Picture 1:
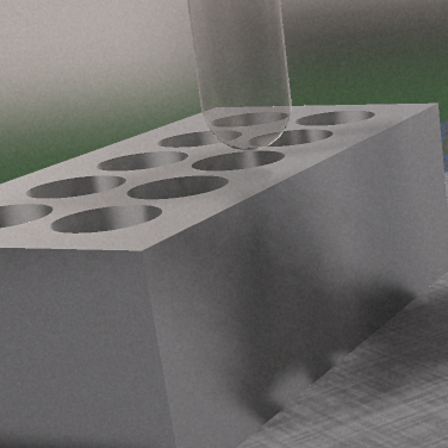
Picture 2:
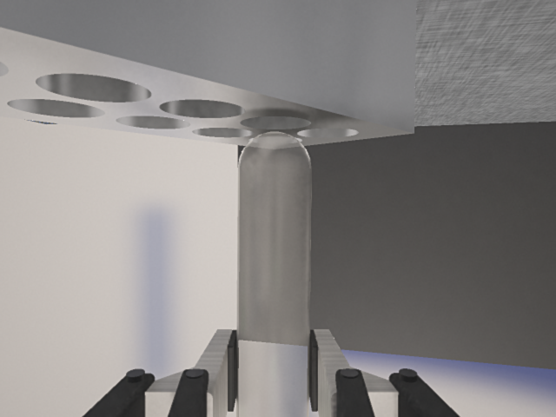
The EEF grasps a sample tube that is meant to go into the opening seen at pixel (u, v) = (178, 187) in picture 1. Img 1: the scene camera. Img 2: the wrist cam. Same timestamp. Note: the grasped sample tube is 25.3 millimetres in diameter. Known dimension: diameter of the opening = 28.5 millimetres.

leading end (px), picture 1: (251, 149)
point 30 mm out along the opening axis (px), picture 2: (275, 198)
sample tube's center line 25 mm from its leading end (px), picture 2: (274, 205)
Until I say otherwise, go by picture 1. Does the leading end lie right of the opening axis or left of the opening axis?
right
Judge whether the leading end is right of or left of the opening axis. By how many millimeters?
22.1 mm right
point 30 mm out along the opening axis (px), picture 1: (160, 80)
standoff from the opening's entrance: 7.4 mm
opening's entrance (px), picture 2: (275, 123)
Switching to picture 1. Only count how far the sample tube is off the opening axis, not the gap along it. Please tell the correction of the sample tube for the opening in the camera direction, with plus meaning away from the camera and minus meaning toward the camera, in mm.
-5.1 mm
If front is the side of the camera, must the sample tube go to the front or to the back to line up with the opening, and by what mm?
To the front, 5.1 mm.
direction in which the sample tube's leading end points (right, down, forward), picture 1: [0.06, 0.94, 0.33]
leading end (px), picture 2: (275, 132)
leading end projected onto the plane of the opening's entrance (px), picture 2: (275, 111)
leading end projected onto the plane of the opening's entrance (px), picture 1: (255, 174)
